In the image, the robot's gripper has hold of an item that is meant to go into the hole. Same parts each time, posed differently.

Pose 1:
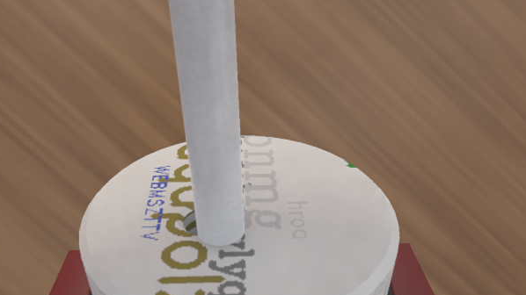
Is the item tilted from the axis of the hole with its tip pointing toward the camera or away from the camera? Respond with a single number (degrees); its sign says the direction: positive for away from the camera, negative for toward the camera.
0
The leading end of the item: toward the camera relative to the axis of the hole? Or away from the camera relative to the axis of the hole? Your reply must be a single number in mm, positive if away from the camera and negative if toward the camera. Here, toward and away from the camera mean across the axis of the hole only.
-4.4
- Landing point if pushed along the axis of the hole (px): (221,233)

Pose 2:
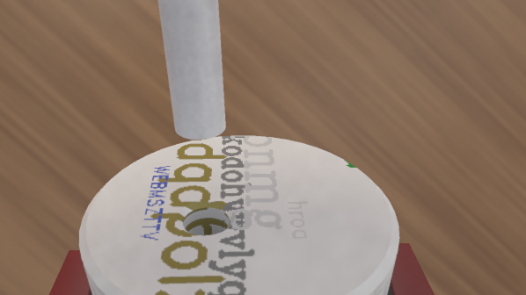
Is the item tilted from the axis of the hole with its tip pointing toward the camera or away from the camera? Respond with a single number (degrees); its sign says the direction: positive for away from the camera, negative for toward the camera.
0
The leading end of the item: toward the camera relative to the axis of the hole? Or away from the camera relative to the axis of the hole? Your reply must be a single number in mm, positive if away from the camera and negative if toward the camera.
+1.3
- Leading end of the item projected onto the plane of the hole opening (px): (207,212)
